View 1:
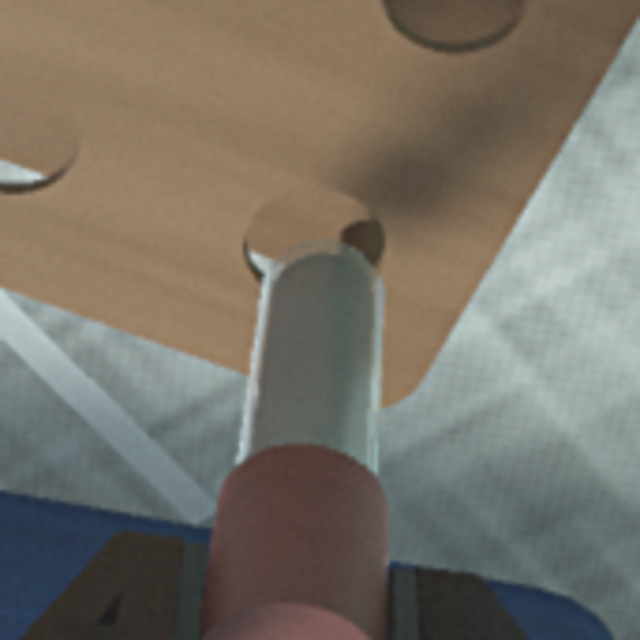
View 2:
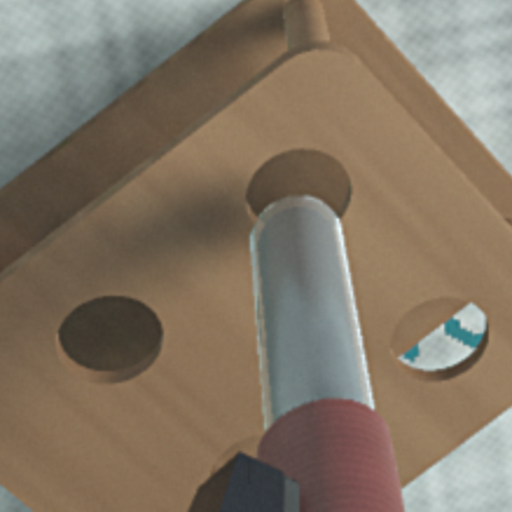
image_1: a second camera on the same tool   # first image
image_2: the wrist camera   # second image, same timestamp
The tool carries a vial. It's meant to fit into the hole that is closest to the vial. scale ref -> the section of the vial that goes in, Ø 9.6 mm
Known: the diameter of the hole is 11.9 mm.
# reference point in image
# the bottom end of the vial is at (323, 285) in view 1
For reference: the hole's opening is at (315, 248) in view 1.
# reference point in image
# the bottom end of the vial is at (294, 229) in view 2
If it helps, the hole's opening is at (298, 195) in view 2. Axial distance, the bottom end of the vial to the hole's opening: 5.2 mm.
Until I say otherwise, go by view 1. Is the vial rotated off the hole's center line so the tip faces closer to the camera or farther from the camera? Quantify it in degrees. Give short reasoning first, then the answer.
If it were straight, the vial would be seen about 39° from end-on
It's seen about 37° from end-on
Its back end leans 39 - 37 = 2° closer to the camera, so its tip points farther from the camera
So: 2° farther
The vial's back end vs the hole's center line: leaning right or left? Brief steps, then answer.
Tip at (323, 285)
30 mm back along its center line: (297, 577)
If it were straight, that would be at (311, 589)
The difference has a component of 14.9 px left
At about 15.69 px/mm, that's 14.9 / 15.69 = 0.9 mm
Its back end leans asin(0.9 / 30) = 2° that way, so its tip points right
So: left
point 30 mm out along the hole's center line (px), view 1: (300, 530)
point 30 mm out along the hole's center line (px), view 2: (332, 448)
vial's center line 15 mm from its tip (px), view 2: (311, 354)
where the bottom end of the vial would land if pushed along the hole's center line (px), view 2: (290, 195)
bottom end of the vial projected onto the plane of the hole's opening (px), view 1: (325, 244)
